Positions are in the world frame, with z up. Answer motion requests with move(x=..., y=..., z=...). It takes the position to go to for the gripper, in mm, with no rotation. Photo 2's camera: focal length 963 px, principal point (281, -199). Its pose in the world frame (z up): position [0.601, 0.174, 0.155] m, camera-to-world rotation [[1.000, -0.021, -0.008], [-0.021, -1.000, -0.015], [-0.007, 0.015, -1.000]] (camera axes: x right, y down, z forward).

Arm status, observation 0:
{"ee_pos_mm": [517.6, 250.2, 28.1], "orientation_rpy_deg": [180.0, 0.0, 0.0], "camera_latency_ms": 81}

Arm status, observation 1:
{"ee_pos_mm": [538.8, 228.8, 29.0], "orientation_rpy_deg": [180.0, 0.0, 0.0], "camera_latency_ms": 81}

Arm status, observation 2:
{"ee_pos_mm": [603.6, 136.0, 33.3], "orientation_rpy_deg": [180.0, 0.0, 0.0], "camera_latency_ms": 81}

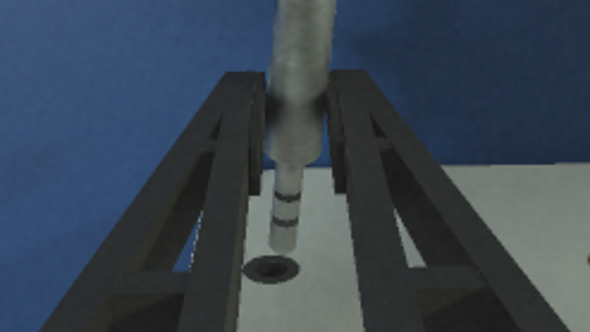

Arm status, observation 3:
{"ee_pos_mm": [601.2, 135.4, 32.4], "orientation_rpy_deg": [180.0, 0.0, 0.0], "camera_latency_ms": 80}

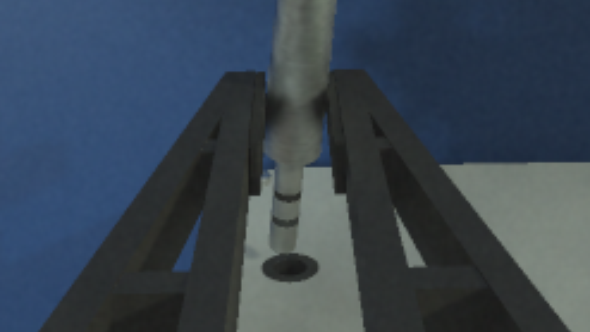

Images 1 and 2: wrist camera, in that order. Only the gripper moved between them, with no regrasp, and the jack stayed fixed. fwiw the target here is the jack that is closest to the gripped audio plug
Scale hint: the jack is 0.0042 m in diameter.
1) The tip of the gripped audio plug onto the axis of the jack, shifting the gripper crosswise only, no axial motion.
move(x=602.2, y=135.4, z=33.3)
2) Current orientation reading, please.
[180.0, 0.0, 0.0]
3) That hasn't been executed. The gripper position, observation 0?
[517.6, 250.2, 28.1]
